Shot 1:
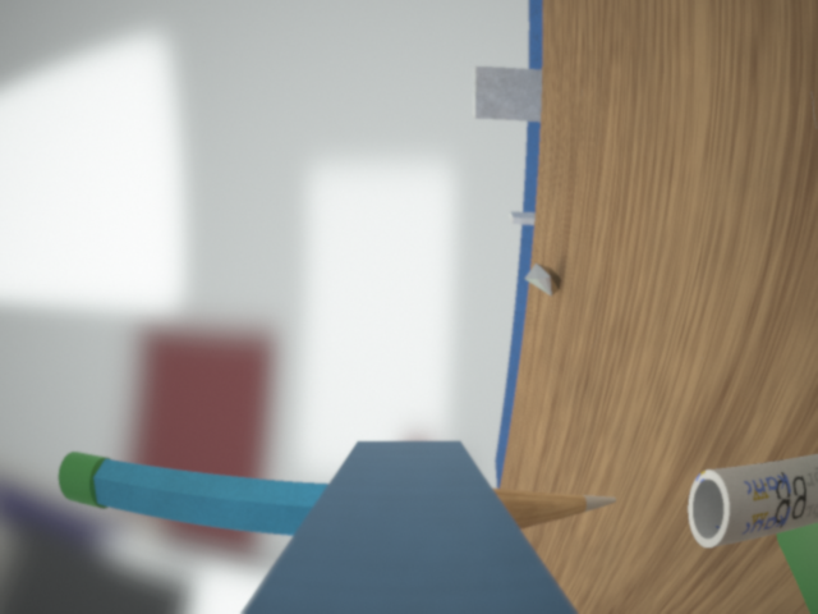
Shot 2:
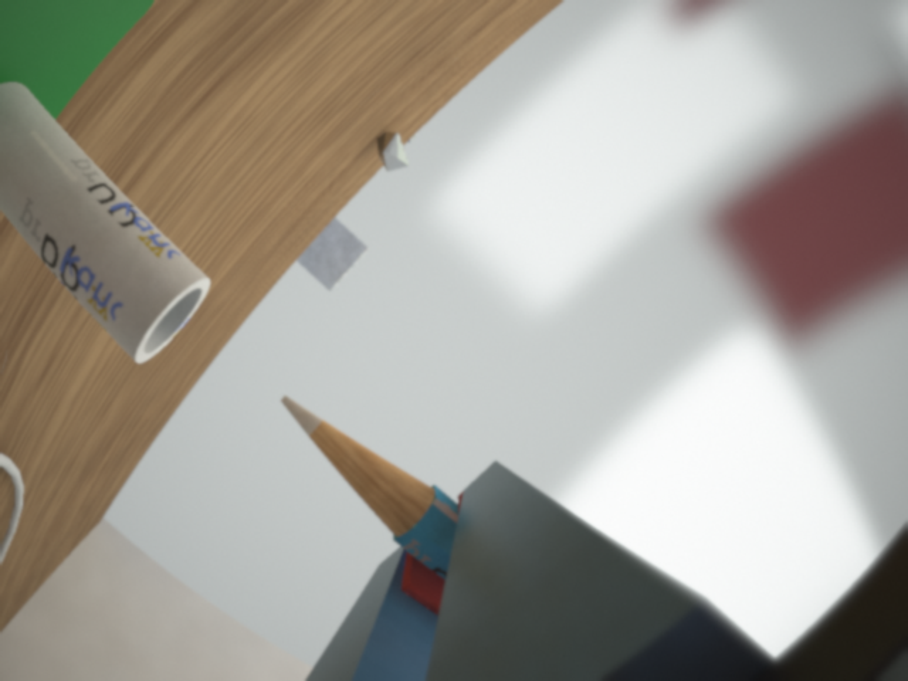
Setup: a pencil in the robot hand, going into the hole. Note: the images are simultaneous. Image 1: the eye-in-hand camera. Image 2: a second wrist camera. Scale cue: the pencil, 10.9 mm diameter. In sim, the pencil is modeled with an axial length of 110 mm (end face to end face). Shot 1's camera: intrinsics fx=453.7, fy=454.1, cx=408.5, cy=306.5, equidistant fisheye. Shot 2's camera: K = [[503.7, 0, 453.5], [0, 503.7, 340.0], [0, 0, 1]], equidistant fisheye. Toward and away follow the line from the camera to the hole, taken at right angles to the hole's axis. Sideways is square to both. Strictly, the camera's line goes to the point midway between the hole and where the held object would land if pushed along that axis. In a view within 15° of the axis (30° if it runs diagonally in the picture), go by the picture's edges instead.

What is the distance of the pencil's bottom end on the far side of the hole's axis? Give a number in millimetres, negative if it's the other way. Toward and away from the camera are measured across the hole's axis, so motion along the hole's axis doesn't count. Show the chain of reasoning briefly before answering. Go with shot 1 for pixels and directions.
Shot 1: leading end at (614, 499), hole at (707, 509)
Shot 2: leading end at (282, 397), hole at (173, 320)
Let g be the gap along the axis, d the offset away from shot 1's camera, and s the offset downward in shot 1
s ≈ -3.6 mm
In shot 1 it looks 17.5 mm out along the axis: 0.84 g + 0.54 d + 0.01 s = 17.5
In shot 2 it looks -2.5 mm across the axis (down is positive): -0.96 d - 0.3 s = -2.5
Solving: g = 18.5 mm, d = 3.7 mm
=> 3.7
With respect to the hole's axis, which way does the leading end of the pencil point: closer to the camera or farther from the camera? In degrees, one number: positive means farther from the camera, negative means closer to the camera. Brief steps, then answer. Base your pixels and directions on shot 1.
If it were straight, the pencil would be seen about 69° from end-on
It's seen about 65° from end-on
Its rear end leans 69 - 65 = 4° closer to the camera, so its leading end points farther from the camera
=> 4
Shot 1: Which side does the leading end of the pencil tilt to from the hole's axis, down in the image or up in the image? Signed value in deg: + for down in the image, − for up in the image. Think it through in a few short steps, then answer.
Leading end at (614, 499)
50 mm back along its center line: (340, 512)
If it were straight, that would be at (344, 494)
The difference has a component of 17.7 px down in the image
At about 5.44 px/mm, that's 17.7 / 5.44 = 3.3 mm
Its rear end leans asin(3.3 / 50) = 4° that way, so its leading end points up in the image
=> -4
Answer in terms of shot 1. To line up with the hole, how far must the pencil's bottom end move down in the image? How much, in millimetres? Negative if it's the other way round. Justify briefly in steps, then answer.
Leading end at (614, 499), hole at (707, 509)
Gap along the axis ≈ 18.5 mm
Pushed straight in, it lands at (697, 492)
Its miss has a component of 18.0 px up in the image
Scale that way ≈ 5.03 px/mm
Offset = 18.0 / 5.03 = 3.6 mm
=> 3.6
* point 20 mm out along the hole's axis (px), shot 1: (614, 519)
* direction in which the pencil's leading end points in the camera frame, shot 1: [1.00, 0.00, 0.00]
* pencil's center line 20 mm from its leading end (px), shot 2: (385, 488)
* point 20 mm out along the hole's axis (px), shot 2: (281, 418)
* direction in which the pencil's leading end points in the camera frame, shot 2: [-0.72, -0.68, -0.12]
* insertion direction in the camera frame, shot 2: [-0.72, -0.66, -0.21]
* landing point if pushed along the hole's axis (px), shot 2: (189, 312)
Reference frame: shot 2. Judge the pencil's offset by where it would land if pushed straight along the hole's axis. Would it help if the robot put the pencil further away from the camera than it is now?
No
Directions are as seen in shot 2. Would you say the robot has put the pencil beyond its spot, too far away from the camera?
Yes
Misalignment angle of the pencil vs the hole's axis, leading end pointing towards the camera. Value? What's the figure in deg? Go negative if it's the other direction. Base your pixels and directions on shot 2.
-5
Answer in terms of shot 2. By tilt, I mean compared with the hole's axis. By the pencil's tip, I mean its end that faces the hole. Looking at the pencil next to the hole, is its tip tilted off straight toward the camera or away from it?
Its tip is tilted off away from the camera.
